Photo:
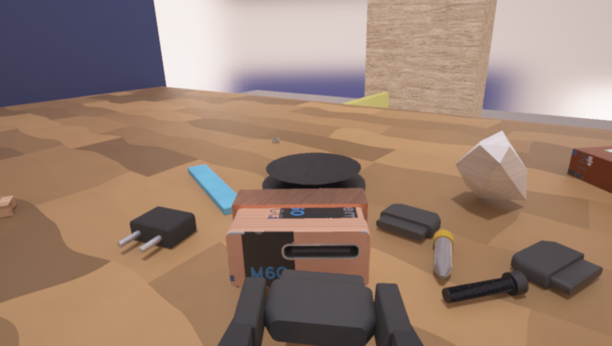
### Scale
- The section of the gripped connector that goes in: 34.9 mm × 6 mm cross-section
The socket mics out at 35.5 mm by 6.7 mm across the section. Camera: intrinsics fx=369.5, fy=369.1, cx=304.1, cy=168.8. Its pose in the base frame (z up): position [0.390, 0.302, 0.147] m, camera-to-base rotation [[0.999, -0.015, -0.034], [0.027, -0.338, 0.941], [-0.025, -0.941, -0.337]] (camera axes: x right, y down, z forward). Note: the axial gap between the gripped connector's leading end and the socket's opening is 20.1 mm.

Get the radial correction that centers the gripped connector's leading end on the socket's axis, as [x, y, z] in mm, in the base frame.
[-0.2, 0.0, 0.2]
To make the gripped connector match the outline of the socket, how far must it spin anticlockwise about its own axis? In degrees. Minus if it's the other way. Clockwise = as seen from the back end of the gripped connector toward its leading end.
+3.3
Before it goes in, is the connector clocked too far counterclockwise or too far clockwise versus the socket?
clockwise
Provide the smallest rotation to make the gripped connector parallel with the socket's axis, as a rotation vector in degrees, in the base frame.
[1, 0, 4]
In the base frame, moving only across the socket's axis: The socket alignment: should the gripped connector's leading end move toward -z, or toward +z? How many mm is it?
+z, 0.2 mm
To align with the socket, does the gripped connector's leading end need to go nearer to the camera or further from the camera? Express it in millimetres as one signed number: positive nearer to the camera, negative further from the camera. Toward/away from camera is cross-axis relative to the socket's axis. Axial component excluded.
+0.2
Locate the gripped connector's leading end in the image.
[322, 277]
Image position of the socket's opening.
[321, 251]
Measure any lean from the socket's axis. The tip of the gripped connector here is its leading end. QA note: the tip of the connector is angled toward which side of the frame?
Right
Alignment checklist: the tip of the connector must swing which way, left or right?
left
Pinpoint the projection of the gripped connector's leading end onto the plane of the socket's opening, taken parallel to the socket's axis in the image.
[321, 251]
